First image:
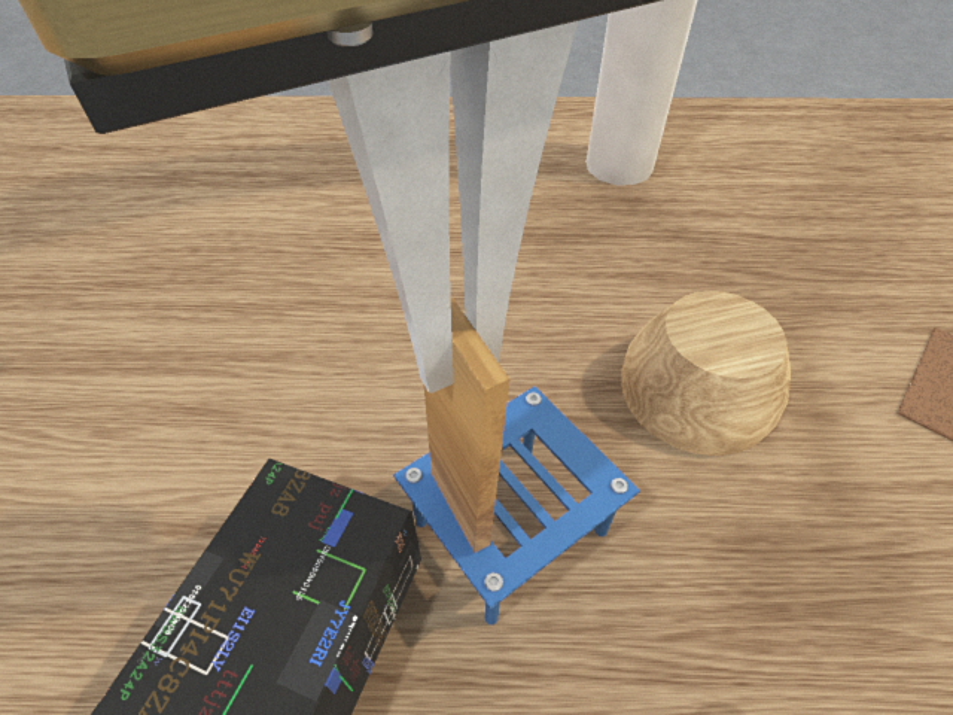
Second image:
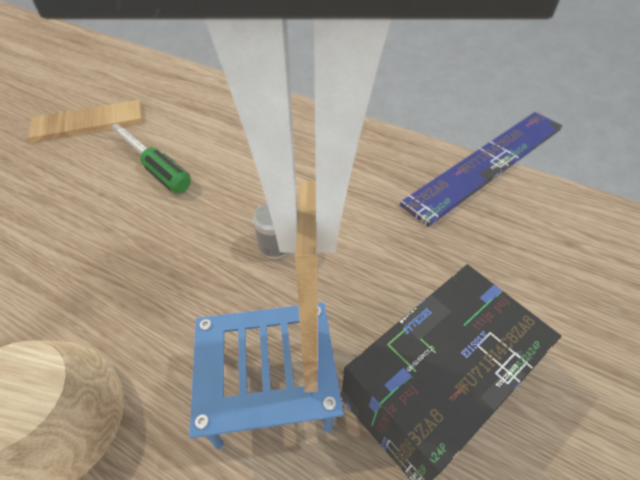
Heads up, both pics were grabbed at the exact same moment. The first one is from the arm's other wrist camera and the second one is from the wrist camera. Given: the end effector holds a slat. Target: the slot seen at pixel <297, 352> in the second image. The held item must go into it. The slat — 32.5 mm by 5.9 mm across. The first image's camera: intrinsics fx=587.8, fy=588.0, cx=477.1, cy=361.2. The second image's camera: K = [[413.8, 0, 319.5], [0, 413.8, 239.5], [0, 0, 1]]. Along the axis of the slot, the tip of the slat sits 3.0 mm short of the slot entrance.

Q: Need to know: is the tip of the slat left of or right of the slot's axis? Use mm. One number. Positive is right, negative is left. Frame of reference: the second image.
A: 6.5
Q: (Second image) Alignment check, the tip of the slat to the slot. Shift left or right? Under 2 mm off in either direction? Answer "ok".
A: left
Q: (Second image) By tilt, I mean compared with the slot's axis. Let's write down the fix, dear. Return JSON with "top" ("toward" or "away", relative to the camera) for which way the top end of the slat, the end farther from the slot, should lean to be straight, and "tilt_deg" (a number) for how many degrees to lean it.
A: {"top": "toward", "tilt_deg": 3}
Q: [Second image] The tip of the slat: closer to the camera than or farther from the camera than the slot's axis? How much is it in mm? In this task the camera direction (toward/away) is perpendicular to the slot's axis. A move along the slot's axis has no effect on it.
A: closer, 5.2 mm
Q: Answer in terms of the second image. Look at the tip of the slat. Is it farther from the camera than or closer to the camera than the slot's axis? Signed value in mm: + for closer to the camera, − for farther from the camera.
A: 5.2
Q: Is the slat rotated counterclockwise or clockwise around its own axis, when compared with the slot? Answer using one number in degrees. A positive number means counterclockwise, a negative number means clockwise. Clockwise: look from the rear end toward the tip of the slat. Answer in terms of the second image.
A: -8
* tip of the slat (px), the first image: (459, 508)
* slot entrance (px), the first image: (483, 513)
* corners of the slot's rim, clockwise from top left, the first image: (447, 484), (463, 473), (522, 545), (505, 558)
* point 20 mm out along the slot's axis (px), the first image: (483, 487)
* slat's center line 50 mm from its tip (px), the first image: (459, 436)
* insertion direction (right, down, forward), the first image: [0.00, 0.63, 0.78]
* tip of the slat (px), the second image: (311, 358)
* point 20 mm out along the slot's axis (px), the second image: (296, 333)
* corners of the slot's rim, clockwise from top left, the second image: (287, 322), (301, 320), (309, 385), (293, 387)
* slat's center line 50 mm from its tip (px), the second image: (309, 300)
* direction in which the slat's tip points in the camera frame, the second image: [0.00, 0.67, 0.74]
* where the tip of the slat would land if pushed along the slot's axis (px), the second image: (311, 361)
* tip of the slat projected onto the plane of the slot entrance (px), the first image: (459, 511)
